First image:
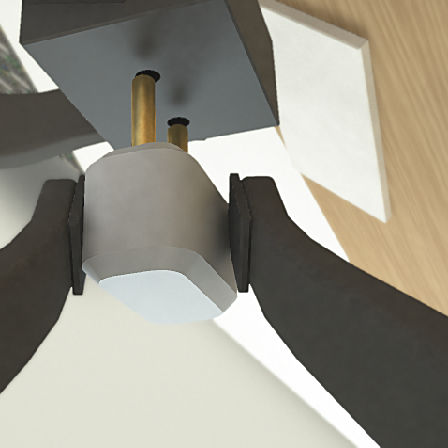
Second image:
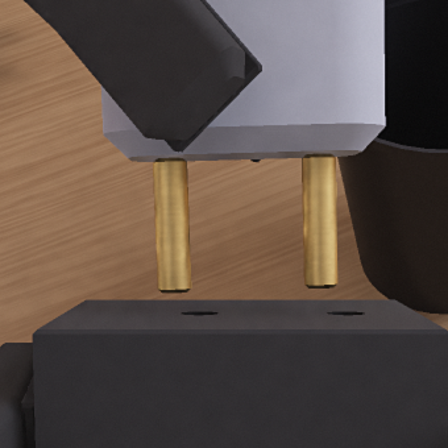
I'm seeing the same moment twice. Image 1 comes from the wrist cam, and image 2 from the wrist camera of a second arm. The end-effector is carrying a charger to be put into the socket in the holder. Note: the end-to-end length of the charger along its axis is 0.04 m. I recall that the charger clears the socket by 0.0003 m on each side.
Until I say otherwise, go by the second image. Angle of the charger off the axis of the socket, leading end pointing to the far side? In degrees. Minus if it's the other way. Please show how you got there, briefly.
If it were straight, the charger would be seen about 86° from end-on
It's seen about 86° from end-on
Its back end leans 86 - 86 = 0°
Final answer: 0

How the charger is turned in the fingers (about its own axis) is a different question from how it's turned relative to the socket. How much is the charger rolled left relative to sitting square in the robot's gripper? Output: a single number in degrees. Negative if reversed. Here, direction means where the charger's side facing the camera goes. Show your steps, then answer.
Across its leading end, its midline runs from (158, 292) to (337, 287)
Square in the fingers, that would run from (165, 290) to (335, 289)
So it's rolled about 21° right
Final answer: -21

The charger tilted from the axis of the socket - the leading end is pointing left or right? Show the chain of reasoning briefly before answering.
Leading end at (248, 290)
30 mm back along its center line: (241, 51)
If it were straight, that would be at (248, 51)
The difference has a component of 7.0 px left
At about 7.95 px/mm, that's 7.0 / 7.95 = 0.9 mm
Its back end leans asin(0.9 / 30) = 2° that way, so its leading end points right
Final answer: right
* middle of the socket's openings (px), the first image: (164, 101)
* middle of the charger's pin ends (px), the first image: (161, 105)
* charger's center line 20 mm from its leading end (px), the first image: (162, 195)
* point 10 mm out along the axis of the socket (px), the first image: (164, 144)
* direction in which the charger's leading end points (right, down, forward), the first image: [-0.01, -0.90, 0.44]
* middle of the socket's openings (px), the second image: (272, 313)
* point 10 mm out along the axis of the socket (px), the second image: (273, 235)
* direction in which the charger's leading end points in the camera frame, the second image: [0.03, 0.99, 0.13]
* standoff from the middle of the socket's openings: 3.0 mm
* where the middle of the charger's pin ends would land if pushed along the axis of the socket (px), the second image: (248, 312)
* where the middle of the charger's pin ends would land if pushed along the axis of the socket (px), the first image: (161, 92)

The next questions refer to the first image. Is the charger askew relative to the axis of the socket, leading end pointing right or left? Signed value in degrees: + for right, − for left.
0

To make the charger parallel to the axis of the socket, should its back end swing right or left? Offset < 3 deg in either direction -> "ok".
ok

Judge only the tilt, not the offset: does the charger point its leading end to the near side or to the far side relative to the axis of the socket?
far side

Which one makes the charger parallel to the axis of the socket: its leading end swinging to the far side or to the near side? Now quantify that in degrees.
2 deg to the near side
